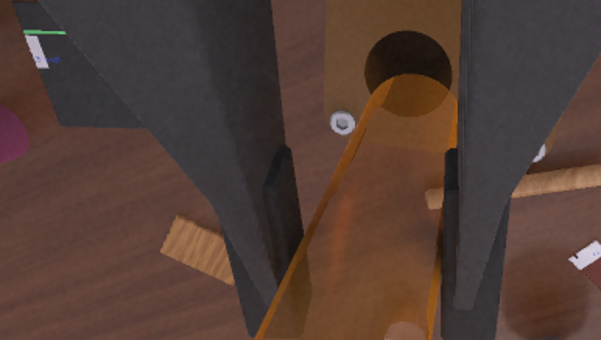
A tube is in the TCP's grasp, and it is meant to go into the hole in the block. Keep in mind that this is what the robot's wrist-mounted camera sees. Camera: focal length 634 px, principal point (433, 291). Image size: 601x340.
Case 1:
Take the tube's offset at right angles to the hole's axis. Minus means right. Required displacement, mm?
3.1 mm

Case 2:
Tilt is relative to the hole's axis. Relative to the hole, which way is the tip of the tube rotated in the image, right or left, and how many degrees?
Right, 4 degrees

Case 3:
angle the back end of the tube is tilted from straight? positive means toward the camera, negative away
+2°

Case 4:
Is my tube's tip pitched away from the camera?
Yes.

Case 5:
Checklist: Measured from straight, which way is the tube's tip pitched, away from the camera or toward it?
The tip is pitched 2° away from the camera.
